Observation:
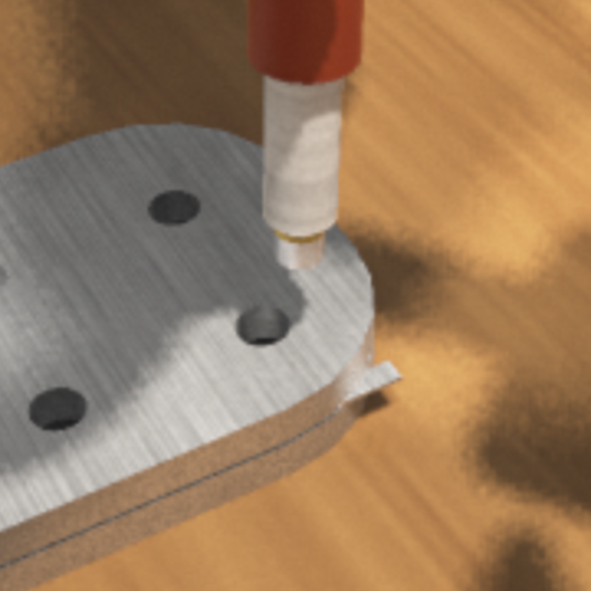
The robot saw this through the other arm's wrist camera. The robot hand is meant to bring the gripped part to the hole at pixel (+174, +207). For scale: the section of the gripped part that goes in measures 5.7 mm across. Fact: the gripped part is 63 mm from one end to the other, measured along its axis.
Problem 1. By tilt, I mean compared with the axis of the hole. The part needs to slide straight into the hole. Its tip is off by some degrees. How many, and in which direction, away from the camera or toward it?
4 degrees, toward the camera.
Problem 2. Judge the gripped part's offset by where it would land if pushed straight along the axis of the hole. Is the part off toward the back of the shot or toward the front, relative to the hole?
Toward the front
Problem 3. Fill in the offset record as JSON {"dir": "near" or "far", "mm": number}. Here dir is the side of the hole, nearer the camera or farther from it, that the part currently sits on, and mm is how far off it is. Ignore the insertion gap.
{"dir": "near", "mm": 23}
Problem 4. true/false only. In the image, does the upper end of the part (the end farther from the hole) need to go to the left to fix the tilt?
true
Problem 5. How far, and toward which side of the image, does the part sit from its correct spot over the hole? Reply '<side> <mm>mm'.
right 14mm
